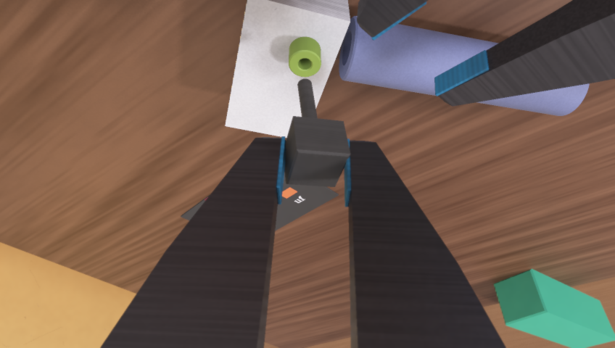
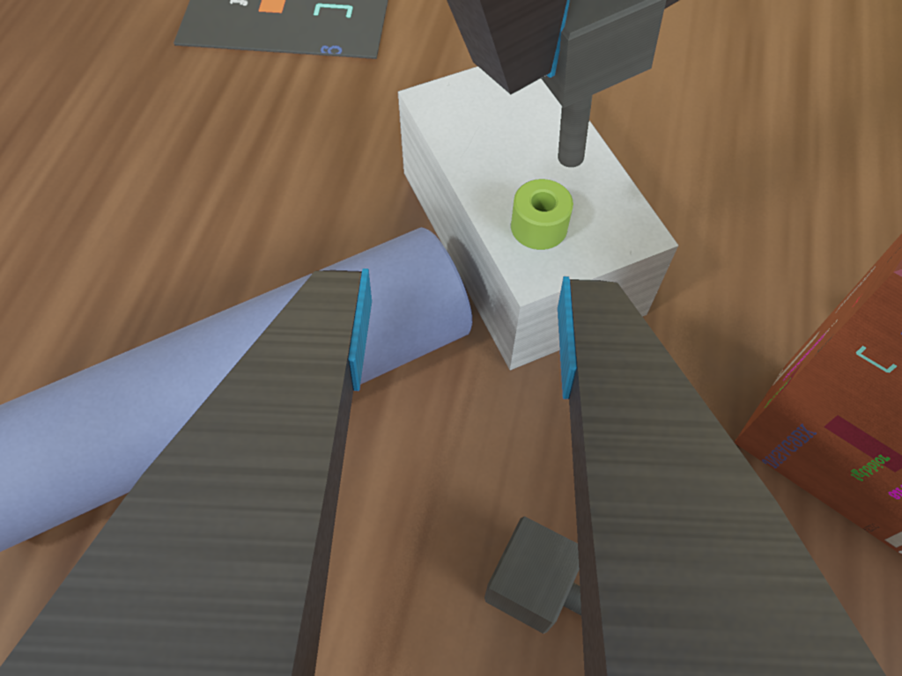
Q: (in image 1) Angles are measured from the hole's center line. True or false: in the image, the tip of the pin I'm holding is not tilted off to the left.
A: False

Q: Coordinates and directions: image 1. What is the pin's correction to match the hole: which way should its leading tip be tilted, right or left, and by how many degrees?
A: Right, 6 degrees

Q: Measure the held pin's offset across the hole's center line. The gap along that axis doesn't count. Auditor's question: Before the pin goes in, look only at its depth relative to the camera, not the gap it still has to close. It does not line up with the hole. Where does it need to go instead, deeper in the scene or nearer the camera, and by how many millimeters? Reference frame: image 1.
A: Deeper in the scene, 3.9 mm
